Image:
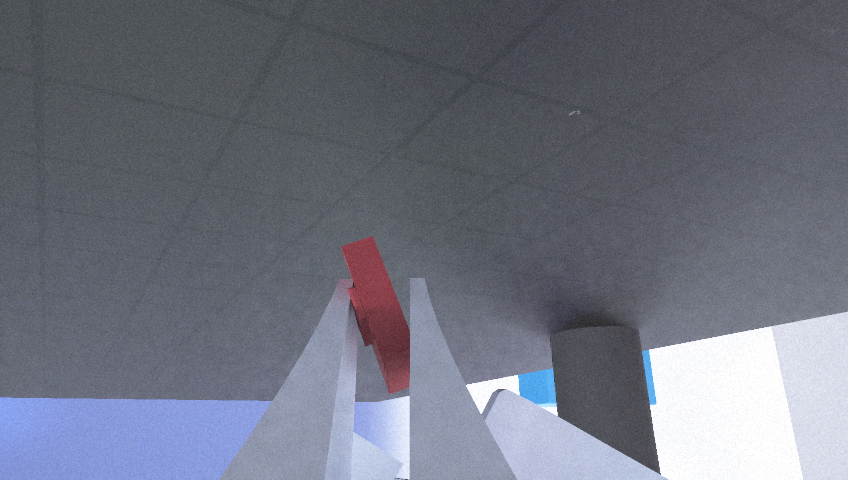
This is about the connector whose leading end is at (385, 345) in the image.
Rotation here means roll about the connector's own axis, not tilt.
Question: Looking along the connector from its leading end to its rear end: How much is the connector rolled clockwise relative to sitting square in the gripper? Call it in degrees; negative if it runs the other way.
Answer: 20.0
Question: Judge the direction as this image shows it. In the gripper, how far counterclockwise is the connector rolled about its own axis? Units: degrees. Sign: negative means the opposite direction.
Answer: 20.0
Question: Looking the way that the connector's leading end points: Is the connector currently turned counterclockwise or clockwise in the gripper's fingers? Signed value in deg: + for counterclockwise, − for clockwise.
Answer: 20.0
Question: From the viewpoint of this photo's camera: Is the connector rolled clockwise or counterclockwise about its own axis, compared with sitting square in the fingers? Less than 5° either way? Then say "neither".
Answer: Counterclockwise
